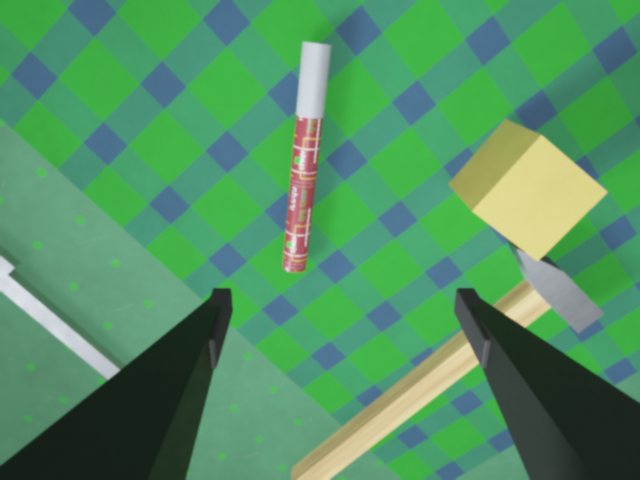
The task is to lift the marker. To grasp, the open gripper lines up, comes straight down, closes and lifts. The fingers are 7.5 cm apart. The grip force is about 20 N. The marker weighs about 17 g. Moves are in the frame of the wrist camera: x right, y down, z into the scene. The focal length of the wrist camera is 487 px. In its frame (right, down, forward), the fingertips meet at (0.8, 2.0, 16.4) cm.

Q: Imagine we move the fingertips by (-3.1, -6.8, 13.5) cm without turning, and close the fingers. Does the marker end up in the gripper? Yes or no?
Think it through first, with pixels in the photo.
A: Open fingertips: (221, 162) and (343, 162)
Their height above the table: 0.7 cm
Way in: clear.
The fingers overlap it by 0.9 cm from their tips.
Width at the pads: 1.5 cm
Once gripped, the pads press on it head-on.
Weight: about 17 g
Center of mass: (304, 164), 0.1 cm horizontally from the middle of where it's gripped
The pads can hold that.
Answer: Yes

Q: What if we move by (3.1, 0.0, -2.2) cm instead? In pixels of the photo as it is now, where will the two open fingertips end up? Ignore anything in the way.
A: (325, 309) and (581, 309)

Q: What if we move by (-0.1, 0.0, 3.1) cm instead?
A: (244, 290) and (430, 290)

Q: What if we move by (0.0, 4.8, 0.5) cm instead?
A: (235, 436) and (450, 435)

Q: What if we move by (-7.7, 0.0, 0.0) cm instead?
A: (2, 300) and (226, 300)
